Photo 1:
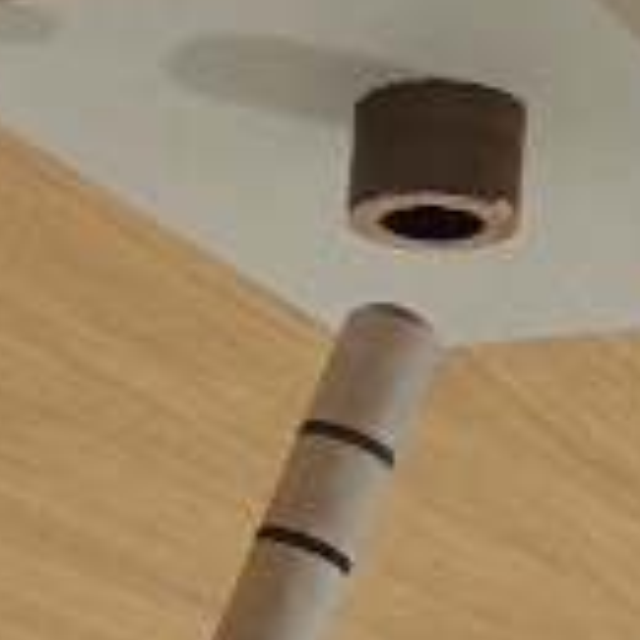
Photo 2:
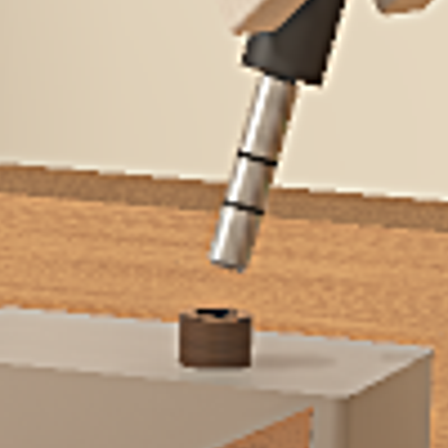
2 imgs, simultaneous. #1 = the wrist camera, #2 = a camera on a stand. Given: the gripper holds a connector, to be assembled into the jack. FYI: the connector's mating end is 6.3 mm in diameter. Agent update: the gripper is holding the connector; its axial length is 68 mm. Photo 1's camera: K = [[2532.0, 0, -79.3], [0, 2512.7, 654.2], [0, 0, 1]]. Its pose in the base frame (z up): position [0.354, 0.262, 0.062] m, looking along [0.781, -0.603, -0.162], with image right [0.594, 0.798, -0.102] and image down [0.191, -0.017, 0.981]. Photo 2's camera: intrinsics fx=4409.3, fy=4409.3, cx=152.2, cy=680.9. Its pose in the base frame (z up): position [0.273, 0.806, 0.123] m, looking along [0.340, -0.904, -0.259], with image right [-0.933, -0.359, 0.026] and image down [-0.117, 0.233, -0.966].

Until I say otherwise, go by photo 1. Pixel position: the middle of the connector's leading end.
[398, 318]
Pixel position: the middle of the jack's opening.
[432, 223]
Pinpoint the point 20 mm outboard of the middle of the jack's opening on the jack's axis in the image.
[410, 520]
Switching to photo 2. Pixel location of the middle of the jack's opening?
[216, 313]
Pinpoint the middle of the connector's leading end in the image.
[226, 269]
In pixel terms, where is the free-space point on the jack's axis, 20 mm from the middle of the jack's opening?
[220, 181]
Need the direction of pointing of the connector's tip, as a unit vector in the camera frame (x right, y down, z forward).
[-0.27, 0.96, 0.09]
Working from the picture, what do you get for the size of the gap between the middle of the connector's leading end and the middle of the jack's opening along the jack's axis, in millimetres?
6.6 mm
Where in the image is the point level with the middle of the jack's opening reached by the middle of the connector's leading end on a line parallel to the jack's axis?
[224, 312]
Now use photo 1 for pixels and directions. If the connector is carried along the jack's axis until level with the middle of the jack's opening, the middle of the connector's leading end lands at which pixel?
[405, 221]
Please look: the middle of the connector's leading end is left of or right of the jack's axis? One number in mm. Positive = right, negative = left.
-1.7
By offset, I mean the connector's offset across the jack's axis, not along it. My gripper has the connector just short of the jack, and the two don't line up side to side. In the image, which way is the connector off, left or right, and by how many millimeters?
Left, 1.7 mm
